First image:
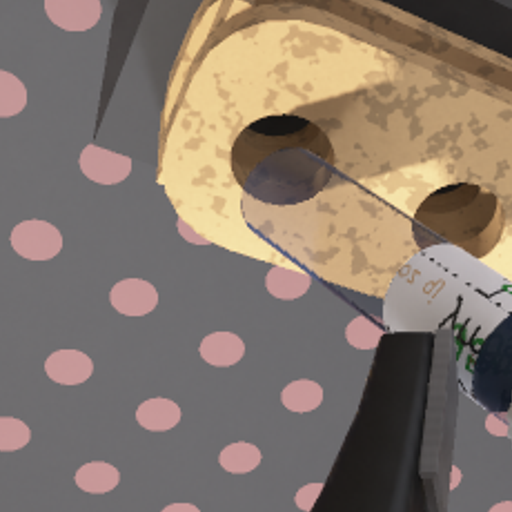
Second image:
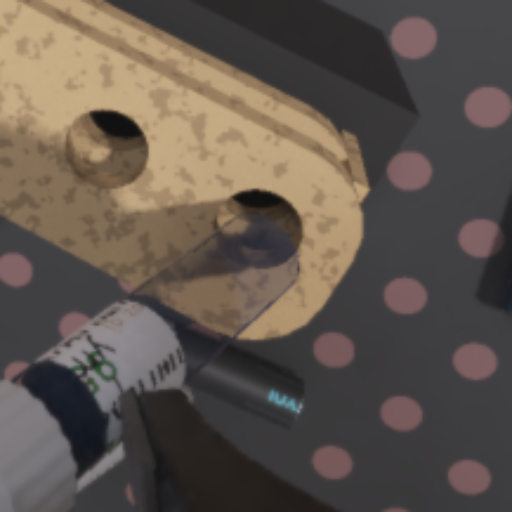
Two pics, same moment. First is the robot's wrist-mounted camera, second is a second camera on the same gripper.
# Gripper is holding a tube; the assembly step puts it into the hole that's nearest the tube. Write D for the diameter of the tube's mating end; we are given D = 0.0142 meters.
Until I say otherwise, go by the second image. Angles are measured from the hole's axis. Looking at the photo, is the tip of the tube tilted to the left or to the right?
To the right.
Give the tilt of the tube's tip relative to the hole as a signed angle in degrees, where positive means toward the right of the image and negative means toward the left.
+28°
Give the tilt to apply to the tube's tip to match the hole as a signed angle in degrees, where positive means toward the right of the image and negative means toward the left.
-28°
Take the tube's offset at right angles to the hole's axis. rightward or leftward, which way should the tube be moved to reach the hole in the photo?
leftward
